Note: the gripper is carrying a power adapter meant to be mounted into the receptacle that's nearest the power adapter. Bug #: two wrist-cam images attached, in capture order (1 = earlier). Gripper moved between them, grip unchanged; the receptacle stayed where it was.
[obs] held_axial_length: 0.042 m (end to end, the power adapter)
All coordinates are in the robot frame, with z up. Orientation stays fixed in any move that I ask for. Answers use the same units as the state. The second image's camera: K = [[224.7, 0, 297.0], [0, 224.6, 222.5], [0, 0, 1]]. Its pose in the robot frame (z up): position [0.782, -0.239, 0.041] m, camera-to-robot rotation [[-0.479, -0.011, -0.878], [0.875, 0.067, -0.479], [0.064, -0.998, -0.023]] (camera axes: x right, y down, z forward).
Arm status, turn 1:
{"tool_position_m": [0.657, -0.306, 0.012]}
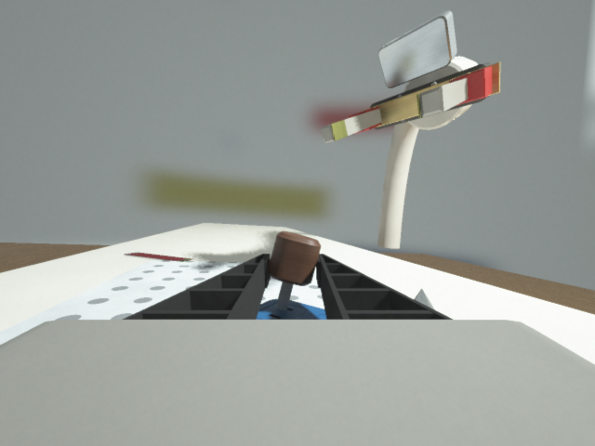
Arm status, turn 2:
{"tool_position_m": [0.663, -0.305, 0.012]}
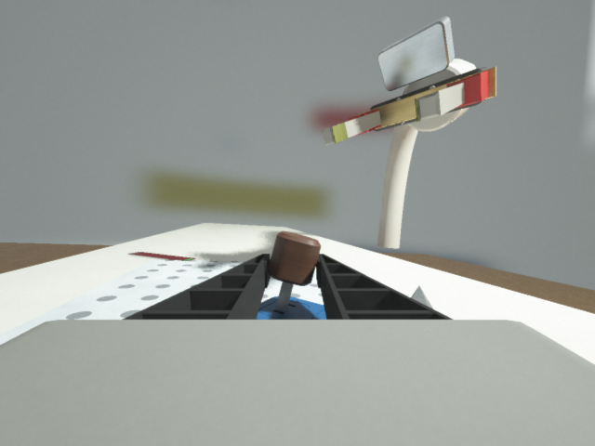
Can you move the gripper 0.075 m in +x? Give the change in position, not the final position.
[0.075, 0.000, 0.000]
